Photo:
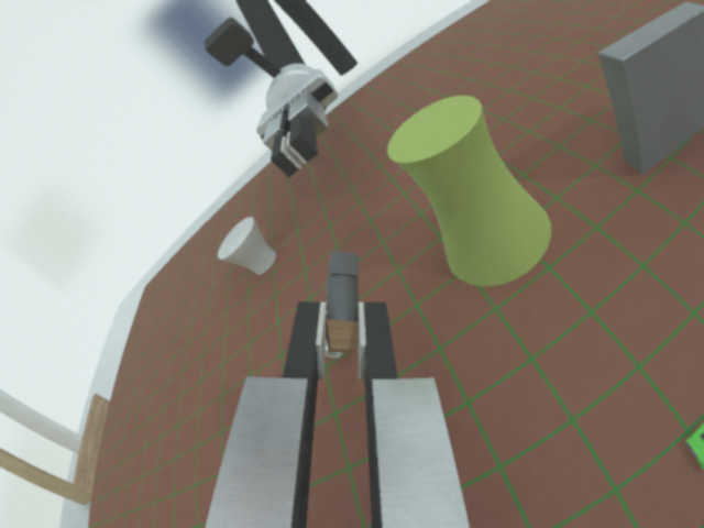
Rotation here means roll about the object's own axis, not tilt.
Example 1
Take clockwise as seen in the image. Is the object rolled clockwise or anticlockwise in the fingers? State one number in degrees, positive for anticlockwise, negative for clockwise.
-12
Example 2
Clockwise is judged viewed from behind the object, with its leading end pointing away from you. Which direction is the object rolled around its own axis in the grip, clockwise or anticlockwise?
clockwise
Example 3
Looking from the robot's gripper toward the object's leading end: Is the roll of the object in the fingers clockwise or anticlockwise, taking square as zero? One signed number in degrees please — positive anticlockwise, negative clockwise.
-12
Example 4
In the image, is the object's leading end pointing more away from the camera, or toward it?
away
